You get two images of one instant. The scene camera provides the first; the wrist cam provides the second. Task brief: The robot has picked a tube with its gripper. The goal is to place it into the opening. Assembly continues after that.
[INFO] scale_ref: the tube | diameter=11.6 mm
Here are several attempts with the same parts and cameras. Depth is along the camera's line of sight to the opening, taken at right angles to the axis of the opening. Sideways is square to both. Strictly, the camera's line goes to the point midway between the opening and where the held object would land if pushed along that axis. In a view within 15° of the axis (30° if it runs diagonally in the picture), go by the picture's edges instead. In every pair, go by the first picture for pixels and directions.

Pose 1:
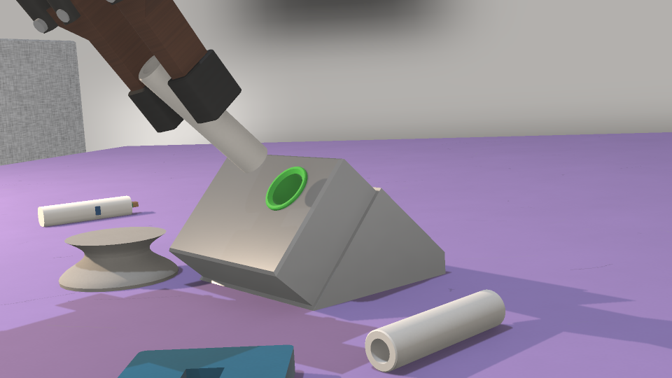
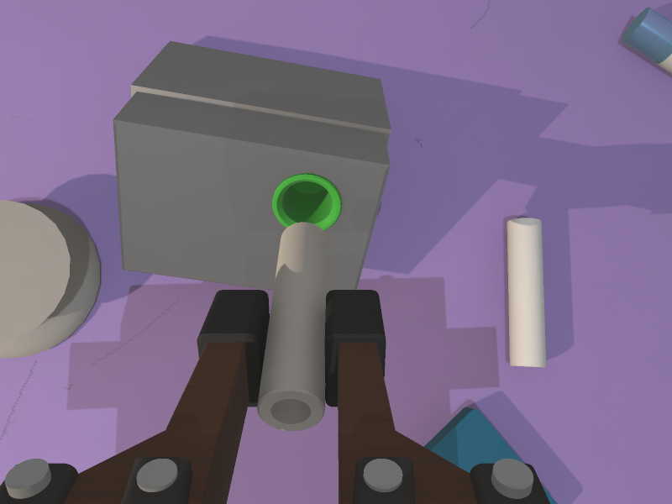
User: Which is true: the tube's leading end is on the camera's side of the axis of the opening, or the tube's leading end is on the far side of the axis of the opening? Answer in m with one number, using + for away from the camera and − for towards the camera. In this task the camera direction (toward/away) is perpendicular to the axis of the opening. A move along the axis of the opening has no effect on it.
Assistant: 0.0000
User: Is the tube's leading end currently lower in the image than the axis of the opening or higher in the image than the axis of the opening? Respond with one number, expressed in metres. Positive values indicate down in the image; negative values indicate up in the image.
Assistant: 0.0000
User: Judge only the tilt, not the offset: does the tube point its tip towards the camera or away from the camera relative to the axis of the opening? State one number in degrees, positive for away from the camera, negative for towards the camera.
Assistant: 0
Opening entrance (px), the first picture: [285, 187]

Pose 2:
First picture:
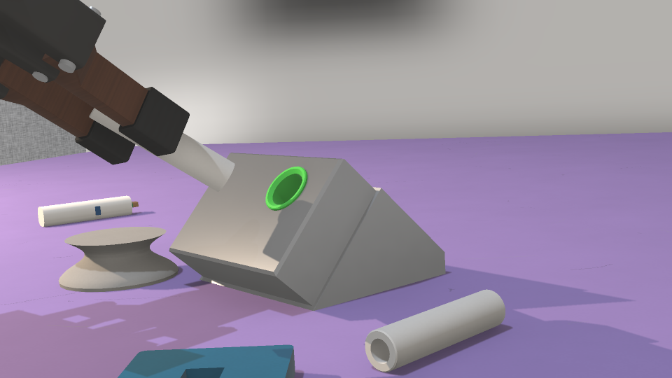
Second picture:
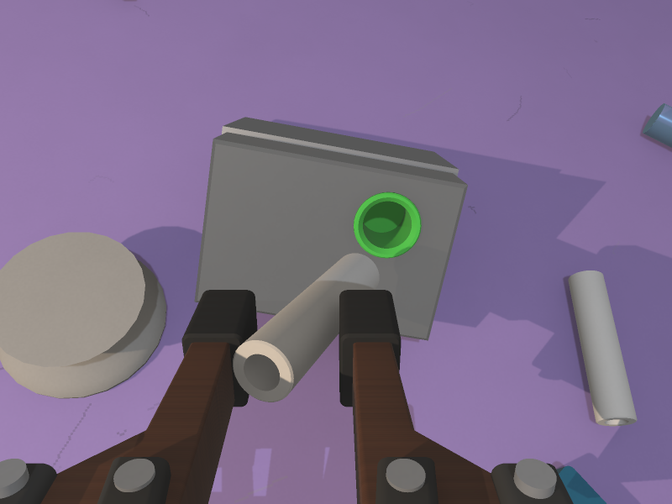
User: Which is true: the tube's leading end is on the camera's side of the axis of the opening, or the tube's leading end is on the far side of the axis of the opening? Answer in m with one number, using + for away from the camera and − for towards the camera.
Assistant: 0.0040
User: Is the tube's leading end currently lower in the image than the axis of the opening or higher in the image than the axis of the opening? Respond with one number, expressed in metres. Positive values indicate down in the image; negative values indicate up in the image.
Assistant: 0.0113
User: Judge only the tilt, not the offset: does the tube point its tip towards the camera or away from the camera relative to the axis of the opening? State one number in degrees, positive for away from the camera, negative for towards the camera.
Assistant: -18
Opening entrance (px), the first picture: [285, 187]

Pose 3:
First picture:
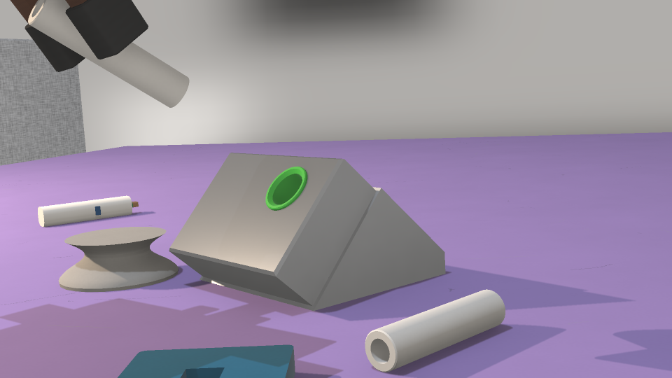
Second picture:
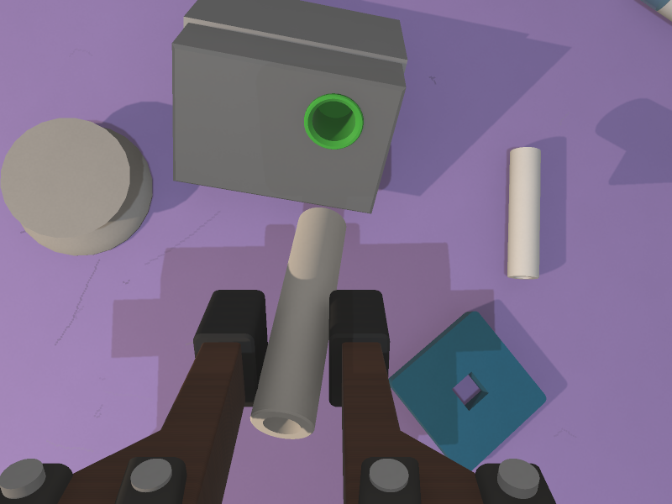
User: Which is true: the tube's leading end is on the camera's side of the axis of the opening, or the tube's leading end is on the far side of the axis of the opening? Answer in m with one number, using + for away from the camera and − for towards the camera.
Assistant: 0.0008
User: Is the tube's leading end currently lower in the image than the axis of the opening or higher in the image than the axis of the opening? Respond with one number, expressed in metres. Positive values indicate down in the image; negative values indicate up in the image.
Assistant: 0.0004
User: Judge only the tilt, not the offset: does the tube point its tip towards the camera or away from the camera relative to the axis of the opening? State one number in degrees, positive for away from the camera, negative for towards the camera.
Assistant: 0
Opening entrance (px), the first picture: [285, 187]

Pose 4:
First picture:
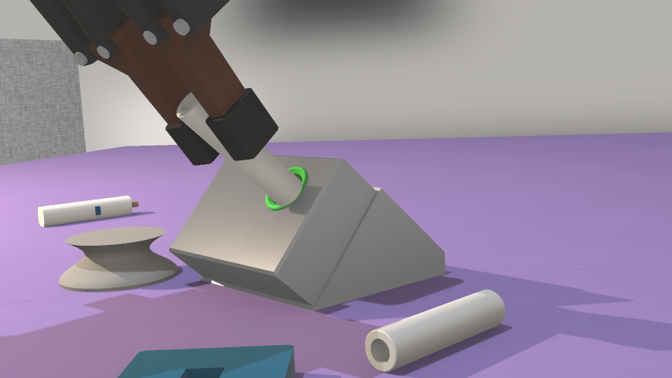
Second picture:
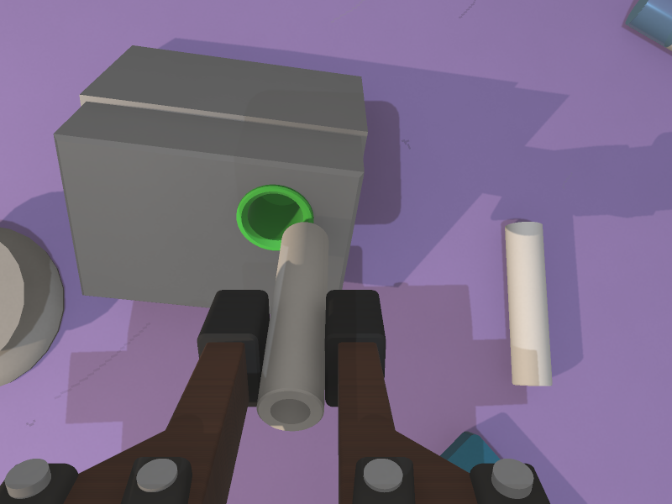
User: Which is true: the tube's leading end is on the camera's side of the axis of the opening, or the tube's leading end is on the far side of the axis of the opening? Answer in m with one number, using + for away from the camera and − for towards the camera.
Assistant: -0.0087
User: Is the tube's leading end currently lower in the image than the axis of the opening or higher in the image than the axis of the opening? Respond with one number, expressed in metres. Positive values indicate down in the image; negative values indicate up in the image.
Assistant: 0.0004
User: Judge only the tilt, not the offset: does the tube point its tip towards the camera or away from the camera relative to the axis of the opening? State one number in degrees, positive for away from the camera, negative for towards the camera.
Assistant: 0
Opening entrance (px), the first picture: [285, 187]
